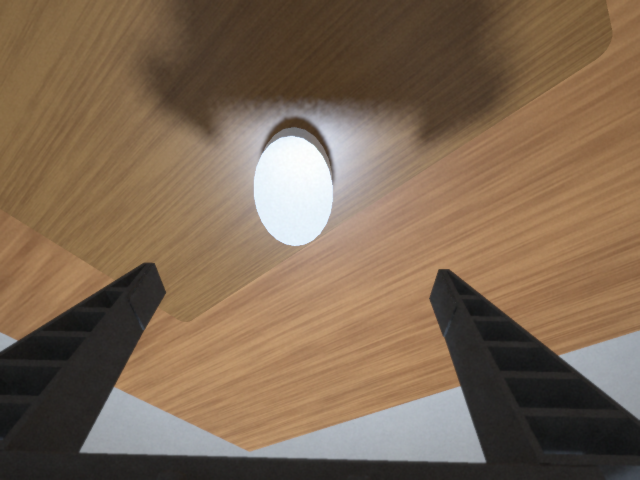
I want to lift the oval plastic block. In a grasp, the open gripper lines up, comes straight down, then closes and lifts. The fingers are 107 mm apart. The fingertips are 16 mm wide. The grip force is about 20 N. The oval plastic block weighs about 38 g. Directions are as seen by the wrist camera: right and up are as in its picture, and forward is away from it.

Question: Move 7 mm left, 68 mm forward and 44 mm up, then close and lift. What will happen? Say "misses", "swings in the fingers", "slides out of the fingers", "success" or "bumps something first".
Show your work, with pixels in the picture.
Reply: Open fingertips: (206, 192) and (380, 196)
Their height above the table: 10 mm
Way in: clear.
The fingers overlap it by 6 mm from their tips.
Width at the pads: 46 mm
Once gripped, the pads press on it head-on.
Weight: about 38 g
Center of mass: (294, 191), 1 mm horizontally from the middle of where it's gripped
The pads can hold that.
Answer: success
